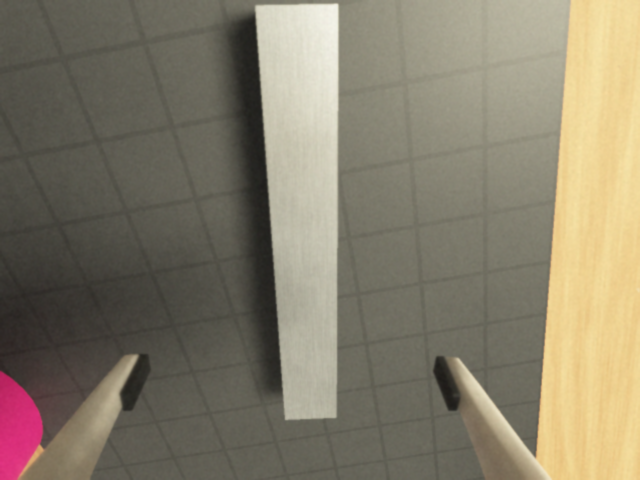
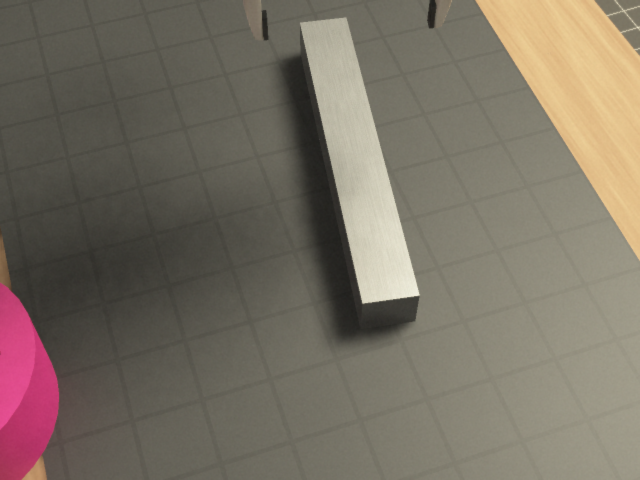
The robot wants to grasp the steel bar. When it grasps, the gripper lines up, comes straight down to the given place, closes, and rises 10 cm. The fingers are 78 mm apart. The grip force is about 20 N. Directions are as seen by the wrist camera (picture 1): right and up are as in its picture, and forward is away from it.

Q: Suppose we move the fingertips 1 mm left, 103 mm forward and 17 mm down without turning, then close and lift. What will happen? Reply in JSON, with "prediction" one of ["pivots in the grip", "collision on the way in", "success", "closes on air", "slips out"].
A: {"prediction": "pivots in the grip"}

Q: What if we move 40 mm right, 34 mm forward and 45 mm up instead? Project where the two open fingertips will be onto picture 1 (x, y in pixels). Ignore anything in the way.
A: [302, 204] and [517, 210]

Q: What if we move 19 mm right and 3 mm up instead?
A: [219, 351] and [501, 353]

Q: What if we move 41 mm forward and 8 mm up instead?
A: [195, 307] and [404, 310]
